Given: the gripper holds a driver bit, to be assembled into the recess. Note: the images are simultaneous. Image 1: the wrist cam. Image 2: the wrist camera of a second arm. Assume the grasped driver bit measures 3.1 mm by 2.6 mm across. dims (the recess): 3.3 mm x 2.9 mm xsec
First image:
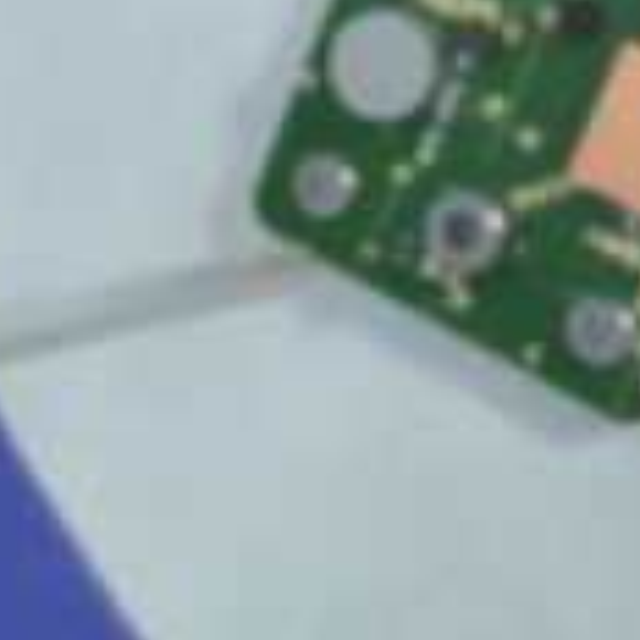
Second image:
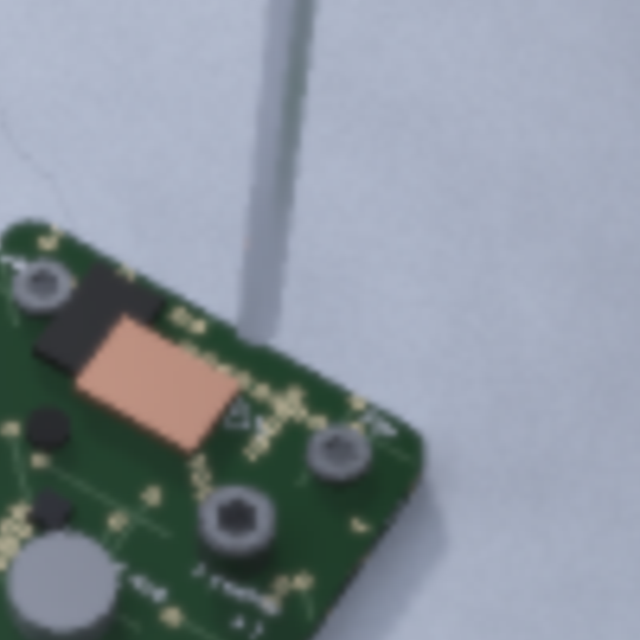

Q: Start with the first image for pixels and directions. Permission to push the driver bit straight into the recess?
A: Yes. It's lined up and straight, so guide it straight in.
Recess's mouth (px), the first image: (461, 232)
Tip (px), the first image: (297, 268)
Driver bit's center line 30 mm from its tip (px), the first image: (33, 325)
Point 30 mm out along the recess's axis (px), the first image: (273, 273)
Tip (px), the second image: (257, 327)
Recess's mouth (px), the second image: (236, 517)
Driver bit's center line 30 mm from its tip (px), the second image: (285, 60)
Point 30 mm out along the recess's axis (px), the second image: (260, 300)
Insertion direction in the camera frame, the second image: [-0.01, 0.40, 0.92]
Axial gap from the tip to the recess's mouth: 26.7 mm
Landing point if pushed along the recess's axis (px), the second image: (236, 517)
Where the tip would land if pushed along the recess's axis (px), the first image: (461, 232)
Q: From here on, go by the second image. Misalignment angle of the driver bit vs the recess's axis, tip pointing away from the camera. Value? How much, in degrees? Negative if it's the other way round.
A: 0.0
